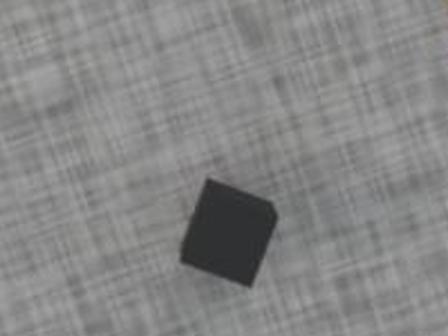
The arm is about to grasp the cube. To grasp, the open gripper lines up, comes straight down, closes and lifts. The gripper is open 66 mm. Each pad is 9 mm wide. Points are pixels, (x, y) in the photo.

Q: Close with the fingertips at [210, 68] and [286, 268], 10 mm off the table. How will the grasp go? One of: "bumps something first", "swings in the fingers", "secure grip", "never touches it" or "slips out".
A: slips out
